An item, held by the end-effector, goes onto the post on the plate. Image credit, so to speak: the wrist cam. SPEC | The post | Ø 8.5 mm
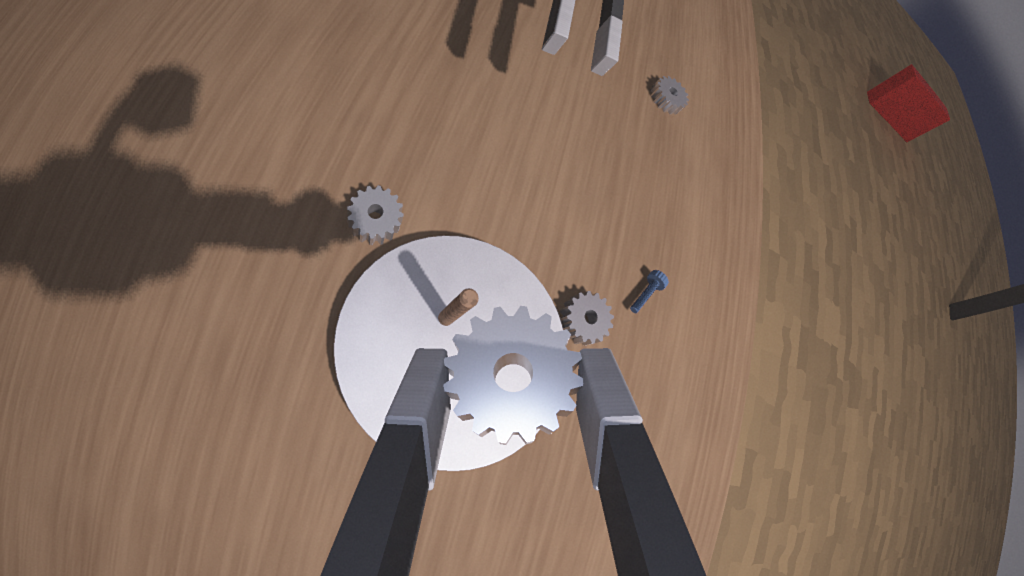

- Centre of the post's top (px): (469, 297)
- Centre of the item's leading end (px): (513, 381)
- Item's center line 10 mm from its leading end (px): (513, 374)
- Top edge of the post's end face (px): (469, 290)
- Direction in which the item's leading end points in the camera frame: [0.00, 0.38, 0.93]
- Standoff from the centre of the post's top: 79 mm
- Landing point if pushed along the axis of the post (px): (451, 387)
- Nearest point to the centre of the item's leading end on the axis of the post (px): (537, 238)
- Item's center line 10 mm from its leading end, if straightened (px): (527, 380)
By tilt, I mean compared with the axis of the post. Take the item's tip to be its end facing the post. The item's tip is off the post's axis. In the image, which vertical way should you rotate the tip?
Up
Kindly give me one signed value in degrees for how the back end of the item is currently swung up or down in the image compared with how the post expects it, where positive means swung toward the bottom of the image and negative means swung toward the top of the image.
-8°
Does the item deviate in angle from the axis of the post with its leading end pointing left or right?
Right
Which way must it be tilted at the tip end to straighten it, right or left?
left
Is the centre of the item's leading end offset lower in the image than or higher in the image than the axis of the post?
Lower
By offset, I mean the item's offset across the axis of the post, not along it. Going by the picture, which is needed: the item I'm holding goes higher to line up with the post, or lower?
higher
